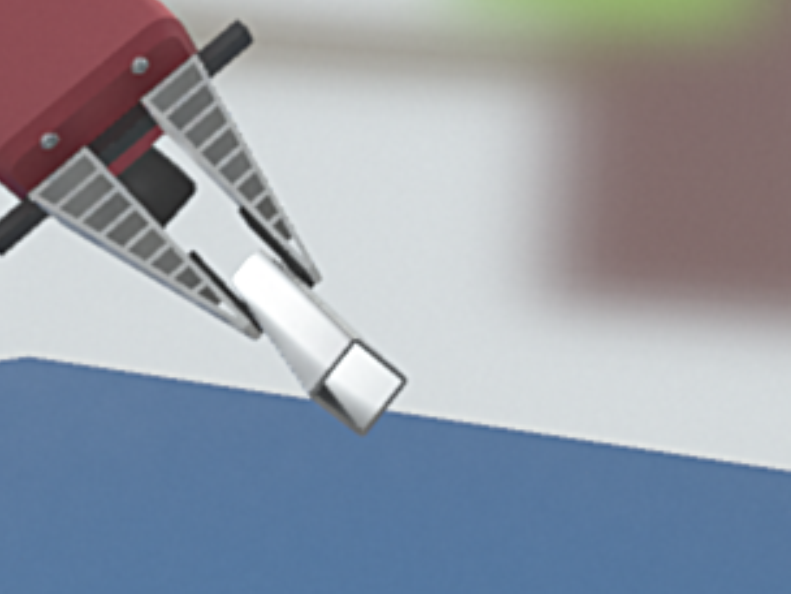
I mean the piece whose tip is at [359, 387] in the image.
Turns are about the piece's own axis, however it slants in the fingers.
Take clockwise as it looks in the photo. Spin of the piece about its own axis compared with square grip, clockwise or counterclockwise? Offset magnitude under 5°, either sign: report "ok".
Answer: Counterclockwise
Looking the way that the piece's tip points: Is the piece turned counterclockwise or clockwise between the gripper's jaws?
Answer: Clockwise
